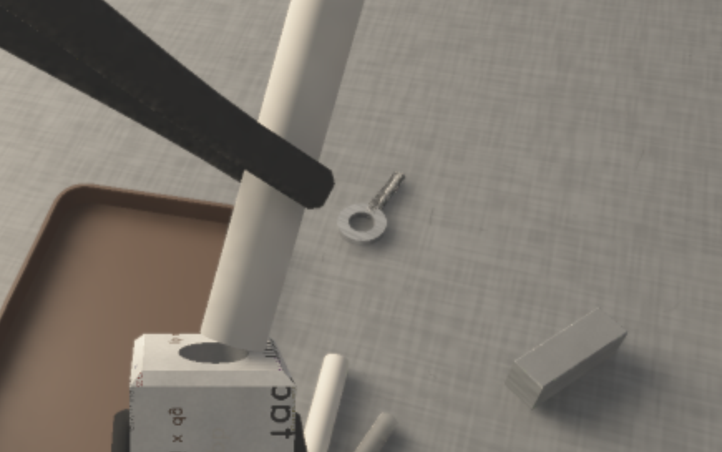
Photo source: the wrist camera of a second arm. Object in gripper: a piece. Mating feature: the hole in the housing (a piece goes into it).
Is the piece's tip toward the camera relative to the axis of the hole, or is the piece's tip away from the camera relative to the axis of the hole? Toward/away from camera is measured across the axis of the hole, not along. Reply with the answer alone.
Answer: Away

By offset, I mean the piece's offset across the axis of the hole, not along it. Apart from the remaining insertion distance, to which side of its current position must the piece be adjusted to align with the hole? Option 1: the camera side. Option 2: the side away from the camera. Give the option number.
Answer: 1

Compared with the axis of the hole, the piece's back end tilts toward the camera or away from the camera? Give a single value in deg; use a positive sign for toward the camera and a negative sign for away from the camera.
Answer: -7

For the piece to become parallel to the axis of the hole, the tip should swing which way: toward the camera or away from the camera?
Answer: Away
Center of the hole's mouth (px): (213, 352)
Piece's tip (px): (232, 340)
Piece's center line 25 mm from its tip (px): (268, 211)
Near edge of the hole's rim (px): (212, 363)
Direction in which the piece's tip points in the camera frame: [-0.26, 0.96, 0.13]
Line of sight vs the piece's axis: 81°
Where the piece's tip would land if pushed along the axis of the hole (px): (232, 350)
